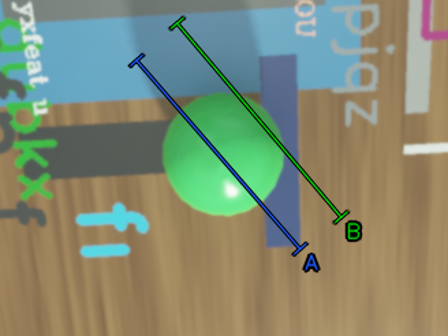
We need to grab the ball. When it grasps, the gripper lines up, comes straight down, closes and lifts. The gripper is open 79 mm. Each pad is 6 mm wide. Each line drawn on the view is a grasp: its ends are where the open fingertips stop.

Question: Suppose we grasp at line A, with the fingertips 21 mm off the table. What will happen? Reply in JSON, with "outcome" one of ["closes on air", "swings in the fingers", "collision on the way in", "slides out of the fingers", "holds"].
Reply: {"outcome": "holds"}
